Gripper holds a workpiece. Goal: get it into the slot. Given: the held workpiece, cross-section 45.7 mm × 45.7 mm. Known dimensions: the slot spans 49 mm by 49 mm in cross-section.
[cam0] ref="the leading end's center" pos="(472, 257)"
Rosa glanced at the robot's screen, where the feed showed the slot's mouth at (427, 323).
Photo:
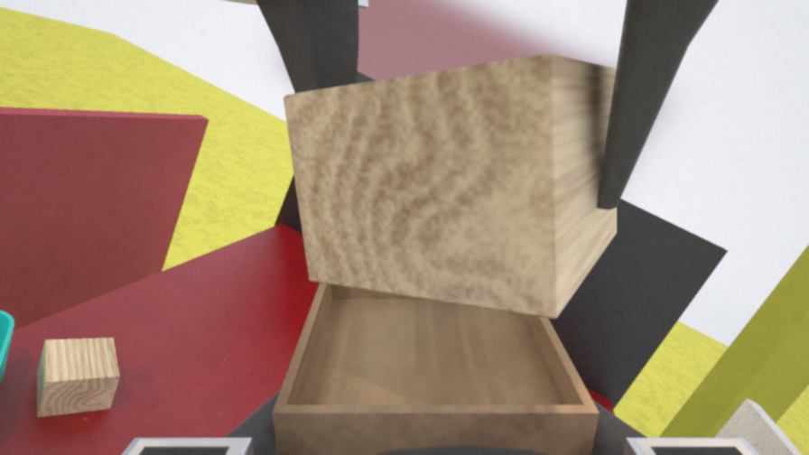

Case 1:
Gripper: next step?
Swing the workpiece's back end 6 degrees right and 7 degrees to the near side, pivoting on its leading end. Turn it 33 degrees counterclockwise, as seen from its back end. Move the workpiece 0.87 cm left. Then slide it straight in.
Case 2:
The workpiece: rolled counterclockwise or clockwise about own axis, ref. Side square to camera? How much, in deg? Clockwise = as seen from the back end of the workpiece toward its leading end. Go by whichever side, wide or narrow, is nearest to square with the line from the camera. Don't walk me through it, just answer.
26 degrees clockwise
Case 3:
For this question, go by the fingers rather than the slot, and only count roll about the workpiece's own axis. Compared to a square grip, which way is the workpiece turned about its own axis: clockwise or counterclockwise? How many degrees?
11 degrees clockwise
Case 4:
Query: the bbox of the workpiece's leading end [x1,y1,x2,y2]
[309, 225, 616, 320]
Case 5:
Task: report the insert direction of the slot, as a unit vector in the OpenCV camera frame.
[0.00, 0.93, 0.36]
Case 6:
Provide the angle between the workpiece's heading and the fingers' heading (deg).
9
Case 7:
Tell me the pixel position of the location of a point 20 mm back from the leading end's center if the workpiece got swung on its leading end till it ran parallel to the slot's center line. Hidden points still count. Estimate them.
(478, 158)
